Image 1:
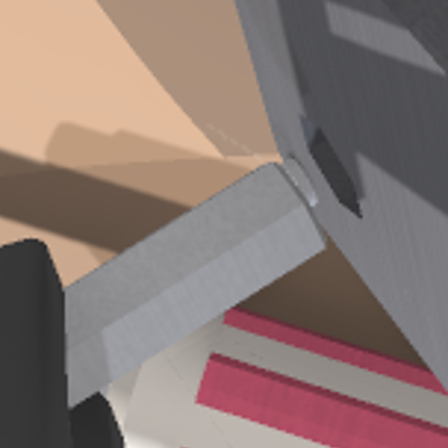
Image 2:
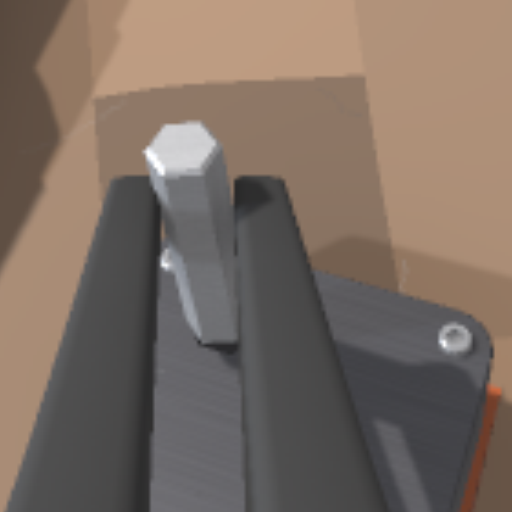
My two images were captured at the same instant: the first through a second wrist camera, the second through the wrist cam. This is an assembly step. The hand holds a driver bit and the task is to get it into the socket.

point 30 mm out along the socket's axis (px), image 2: (209, 194)
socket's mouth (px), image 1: (330, 166)
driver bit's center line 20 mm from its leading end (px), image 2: (202, 235)
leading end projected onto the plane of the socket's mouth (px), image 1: (340, 179)
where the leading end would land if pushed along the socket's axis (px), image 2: (221, 333)
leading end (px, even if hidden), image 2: (219, 318)
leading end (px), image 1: (299, 202)
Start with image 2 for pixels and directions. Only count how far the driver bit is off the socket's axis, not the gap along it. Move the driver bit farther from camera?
Yes
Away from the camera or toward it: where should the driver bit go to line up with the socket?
Away from it
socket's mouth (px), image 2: (225, 324)
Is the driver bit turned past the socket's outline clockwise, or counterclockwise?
counterclockwise
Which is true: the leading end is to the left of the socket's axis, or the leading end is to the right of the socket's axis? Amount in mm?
left, 0.7 mm
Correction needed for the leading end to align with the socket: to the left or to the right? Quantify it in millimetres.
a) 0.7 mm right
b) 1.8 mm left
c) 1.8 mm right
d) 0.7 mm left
a
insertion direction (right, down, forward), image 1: [0.87, -0.48, 0.08]
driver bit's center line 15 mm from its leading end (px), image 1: (141, 300)
